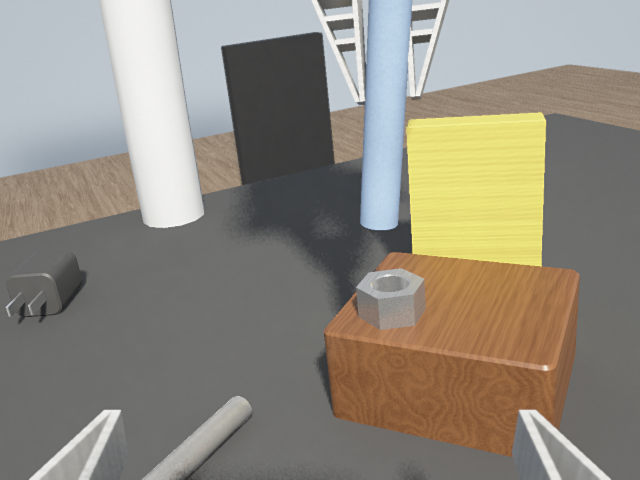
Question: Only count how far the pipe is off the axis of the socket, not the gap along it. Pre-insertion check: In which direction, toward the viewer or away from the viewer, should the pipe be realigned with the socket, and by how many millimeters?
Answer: Away from the viewer, 5 mm
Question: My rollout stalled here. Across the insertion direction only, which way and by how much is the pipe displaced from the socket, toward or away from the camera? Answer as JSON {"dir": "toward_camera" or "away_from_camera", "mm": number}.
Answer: {"dir": "toward_camera", "mm": 5}
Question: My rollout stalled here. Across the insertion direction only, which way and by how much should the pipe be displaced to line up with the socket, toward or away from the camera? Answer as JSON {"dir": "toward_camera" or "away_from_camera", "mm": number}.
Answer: {"dir": "away_from_camera", "mm": 5}
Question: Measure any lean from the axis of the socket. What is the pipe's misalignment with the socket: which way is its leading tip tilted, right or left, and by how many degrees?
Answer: Left, 6 degrees
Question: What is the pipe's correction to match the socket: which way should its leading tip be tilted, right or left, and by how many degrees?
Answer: Right, 6 degrees
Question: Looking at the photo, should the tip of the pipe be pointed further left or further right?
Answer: It should be pointed further right.
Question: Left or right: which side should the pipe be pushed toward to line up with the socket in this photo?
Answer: right
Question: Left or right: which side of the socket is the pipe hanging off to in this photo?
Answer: left
